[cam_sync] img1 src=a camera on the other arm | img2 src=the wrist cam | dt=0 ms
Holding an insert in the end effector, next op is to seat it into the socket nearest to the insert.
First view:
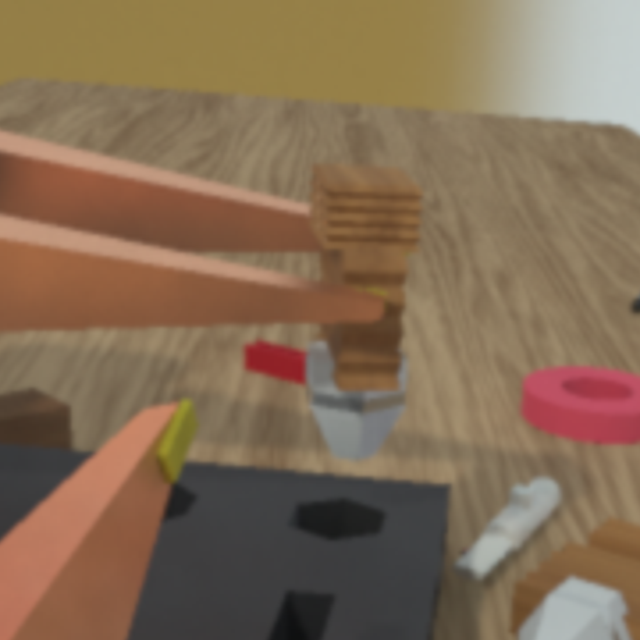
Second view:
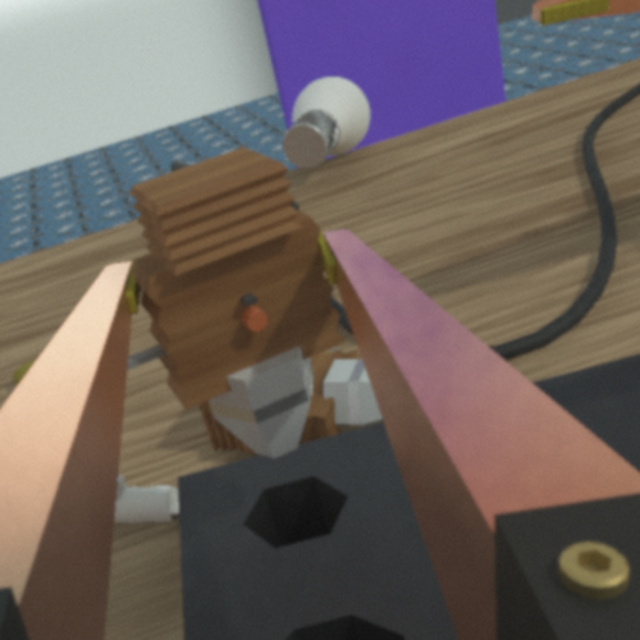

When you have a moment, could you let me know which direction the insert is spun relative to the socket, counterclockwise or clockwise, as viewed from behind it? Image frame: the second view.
Counterclockwise

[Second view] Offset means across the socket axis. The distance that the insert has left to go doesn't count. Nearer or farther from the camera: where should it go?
nearer
